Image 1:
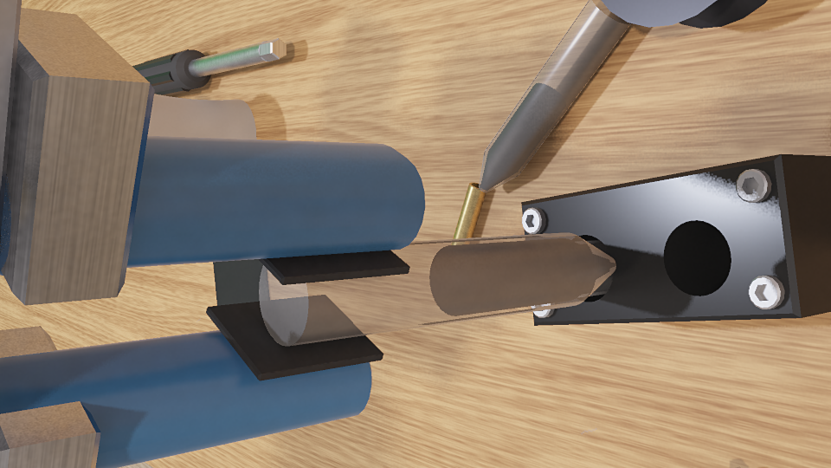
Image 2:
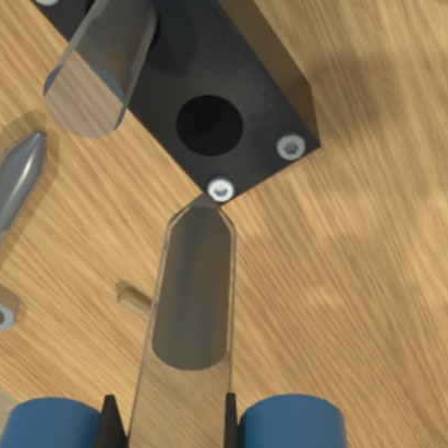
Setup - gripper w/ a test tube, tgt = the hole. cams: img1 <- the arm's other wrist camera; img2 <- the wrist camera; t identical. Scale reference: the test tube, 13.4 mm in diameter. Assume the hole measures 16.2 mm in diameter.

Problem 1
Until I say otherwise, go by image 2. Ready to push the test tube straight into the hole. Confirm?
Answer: Yes. It's lined up and straight, so push it straight in.
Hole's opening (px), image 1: (696, 258)
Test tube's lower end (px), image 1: (609, 265)
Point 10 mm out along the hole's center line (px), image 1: (668, 261)
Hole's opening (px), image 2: (209, 126)
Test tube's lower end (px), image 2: (205, 199)
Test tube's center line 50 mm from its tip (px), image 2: (183, 401)
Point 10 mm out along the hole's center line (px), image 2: (207, 147)
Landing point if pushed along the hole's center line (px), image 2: (212, 128)
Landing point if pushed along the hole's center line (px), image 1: (699, 256)
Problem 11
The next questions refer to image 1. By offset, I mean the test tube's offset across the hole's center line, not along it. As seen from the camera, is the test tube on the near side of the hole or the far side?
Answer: near
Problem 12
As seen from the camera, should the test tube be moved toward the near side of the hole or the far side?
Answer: far
